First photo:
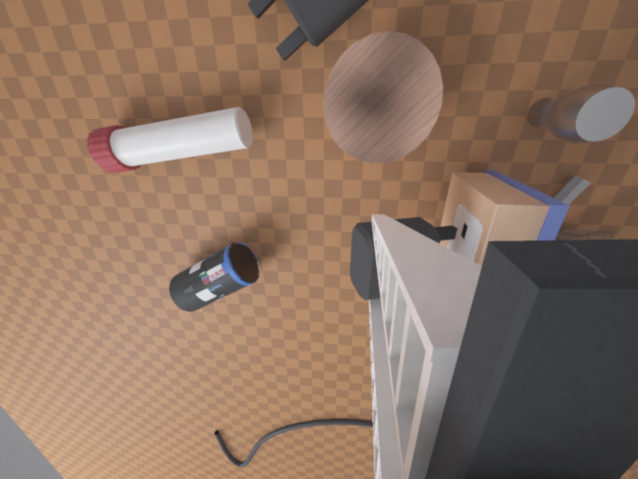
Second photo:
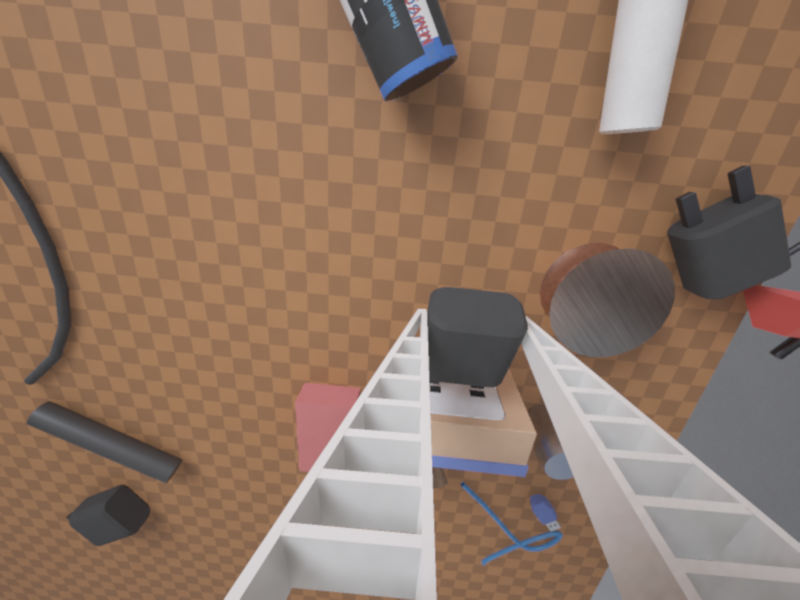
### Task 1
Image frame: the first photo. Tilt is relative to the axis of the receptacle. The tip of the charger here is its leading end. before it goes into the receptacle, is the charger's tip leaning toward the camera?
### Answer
no

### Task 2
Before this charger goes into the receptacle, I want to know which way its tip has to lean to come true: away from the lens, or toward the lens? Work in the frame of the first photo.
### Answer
Toward the lens

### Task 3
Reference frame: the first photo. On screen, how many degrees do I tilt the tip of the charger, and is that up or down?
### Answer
9°, down

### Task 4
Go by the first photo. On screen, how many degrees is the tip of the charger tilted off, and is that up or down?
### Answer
9°, up

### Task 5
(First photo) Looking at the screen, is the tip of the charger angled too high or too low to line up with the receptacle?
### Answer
Too high
